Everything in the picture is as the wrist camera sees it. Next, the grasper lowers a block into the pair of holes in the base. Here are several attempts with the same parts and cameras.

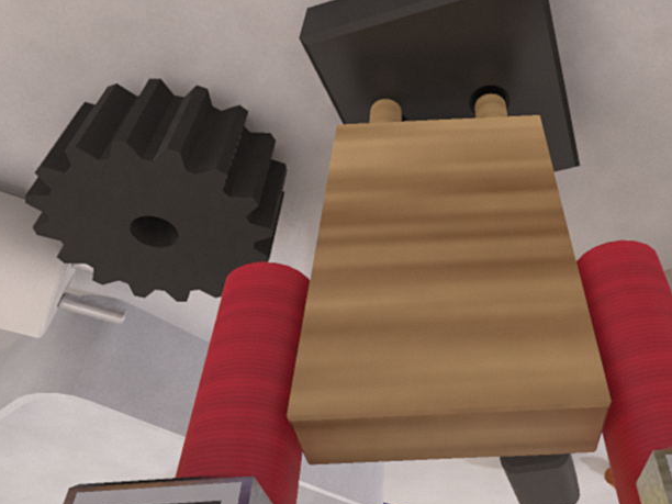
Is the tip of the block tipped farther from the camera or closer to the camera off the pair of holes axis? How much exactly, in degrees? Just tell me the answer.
0°

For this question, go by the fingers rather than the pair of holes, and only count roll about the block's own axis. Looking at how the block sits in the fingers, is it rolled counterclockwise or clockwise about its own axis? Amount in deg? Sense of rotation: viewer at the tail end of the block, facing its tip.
0°

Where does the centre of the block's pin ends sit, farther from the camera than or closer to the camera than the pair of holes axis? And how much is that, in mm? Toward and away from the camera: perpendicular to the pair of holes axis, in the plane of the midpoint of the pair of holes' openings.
2.2 mm closer

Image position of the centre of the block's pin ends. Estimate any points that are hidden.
x=438, y=107

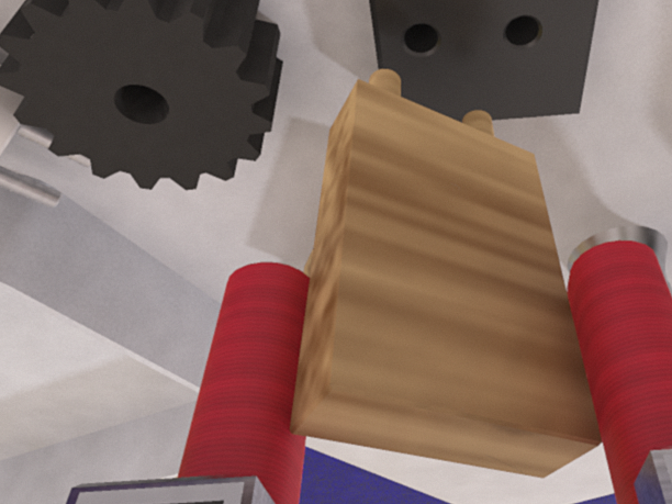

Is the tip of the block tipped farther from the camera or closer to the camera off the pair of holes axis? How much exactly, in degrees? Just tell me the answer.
3° farther

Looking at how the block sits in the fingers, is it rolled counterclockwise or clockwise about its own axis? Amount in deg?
32° clockwise

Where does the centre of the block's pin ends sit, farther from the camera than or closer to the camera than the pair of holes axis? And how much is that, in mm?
5.6 mm farther

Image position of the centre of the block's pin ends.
x=432, y=101

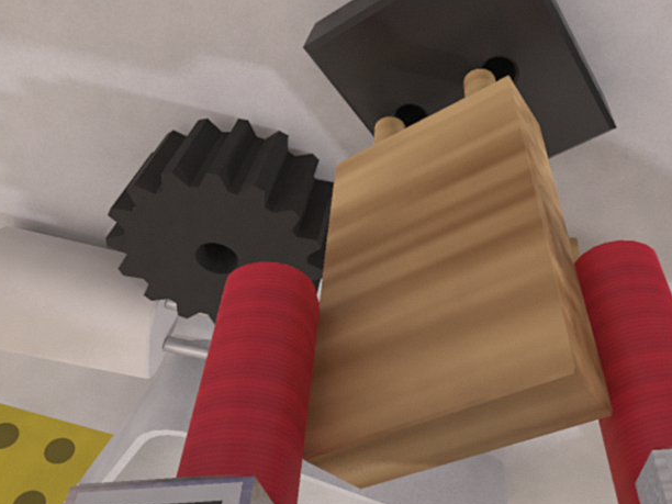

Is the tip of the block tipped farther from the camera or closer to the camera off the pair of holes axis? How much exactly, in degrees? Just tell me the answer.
6° closer

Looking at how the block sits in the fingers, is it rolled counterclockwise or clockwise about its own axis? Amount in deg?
29° counterclockwise

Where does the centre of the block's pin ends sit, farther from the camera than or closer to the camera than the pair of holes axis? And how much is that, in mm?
0.4 mm farther

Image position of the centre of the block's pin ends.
x=433, y=104

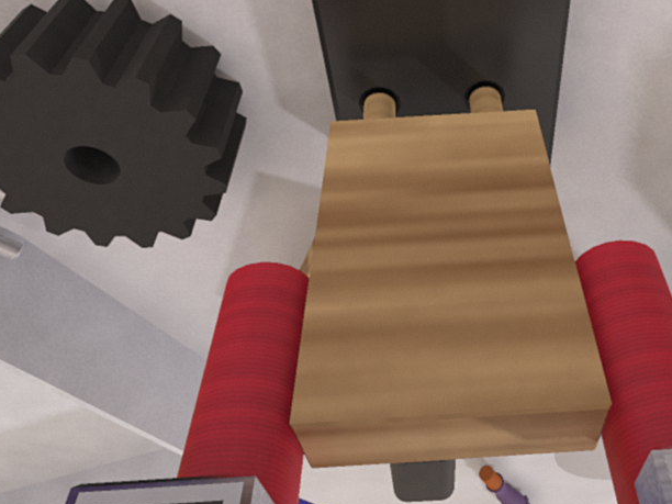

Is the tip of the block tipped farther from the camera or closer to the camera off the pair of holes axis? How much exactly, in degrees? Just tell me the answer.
0°

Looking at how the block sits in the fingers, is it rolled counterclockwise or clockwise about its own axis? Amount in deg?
0°

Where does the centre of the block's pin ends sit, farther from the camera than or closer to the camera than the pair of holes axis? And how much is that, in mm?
0.0 mm

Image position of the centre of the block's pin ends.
x=432, y=101

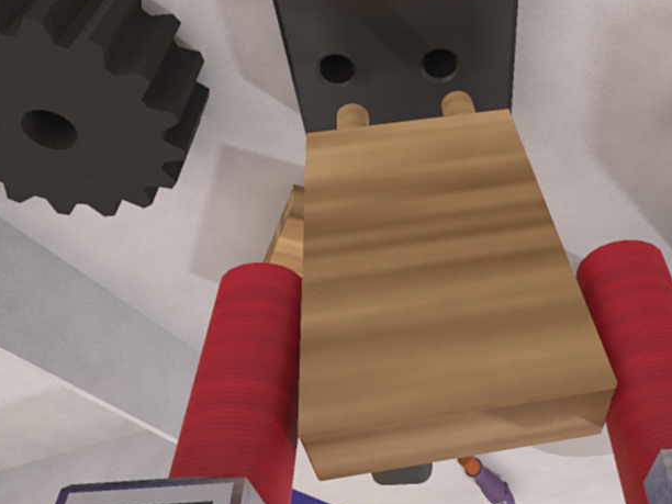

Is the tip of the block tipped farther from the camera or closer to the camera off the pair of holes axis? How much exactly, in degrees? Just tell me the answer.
2° farther

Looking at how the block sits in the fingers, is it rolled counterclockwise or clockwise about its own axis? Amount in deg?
0°

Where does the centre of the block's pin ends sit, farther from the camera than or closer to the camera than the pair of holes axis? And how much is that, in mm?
5.0 mm farther

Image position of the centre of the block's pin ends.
x=404, y=108

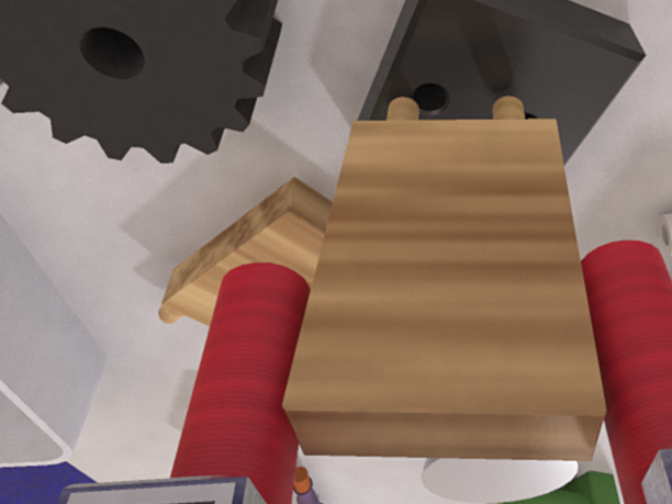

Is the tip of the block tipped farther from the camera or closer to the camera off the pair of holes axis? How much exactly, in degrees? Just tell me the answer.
3° farther

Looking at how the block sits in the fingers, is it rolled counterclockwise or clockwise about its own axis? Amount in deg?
0°

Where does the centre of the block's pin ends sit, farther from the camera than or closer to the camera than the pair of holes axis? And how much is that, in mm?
3.4 mm closer

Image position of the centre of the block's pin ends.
x=455, y=107

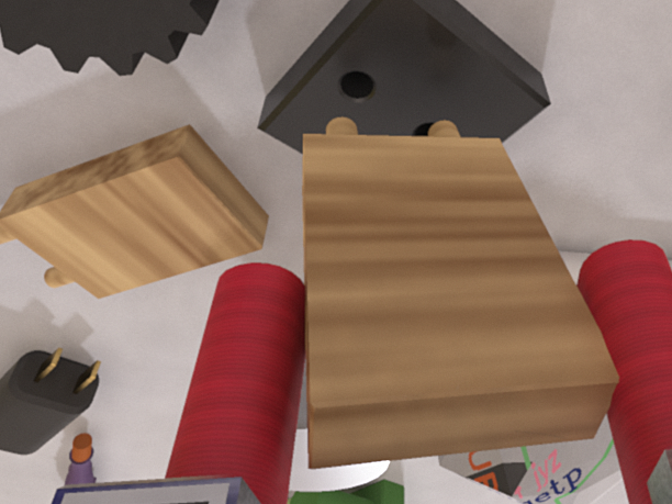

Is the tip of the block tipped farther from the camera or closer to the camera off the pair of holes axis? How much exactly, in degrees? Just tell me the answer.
8° farther

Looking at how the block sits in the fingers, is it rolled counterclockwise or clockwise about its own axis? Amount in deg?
11° clockwise

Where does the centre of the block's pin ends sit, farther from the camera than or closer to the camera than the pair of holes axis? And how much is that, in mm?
3.3 mm closer

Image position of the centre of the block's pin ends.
x=392, y=130

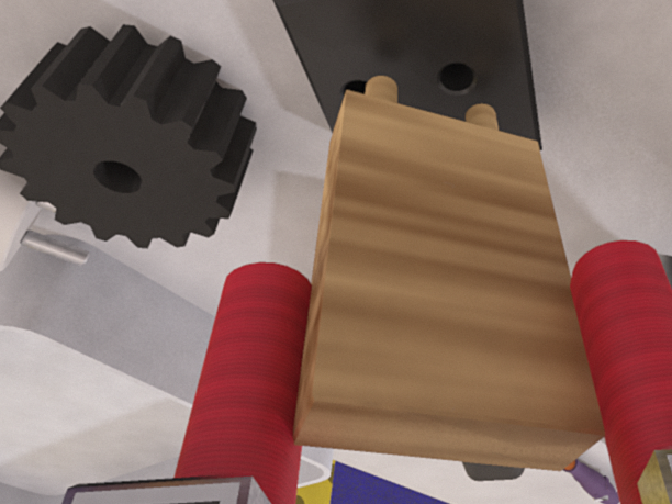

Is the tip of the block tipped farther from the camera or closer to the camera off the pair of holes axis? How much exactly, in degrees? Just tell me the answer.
1° farther

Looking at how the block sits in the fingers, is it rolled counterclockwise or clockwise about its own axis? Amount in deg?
23° clockwise

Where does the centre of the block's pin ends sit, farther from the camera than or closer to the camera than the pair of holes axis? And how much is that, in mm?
1.4 mm closer

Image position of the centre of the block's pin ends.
x=432, y=101
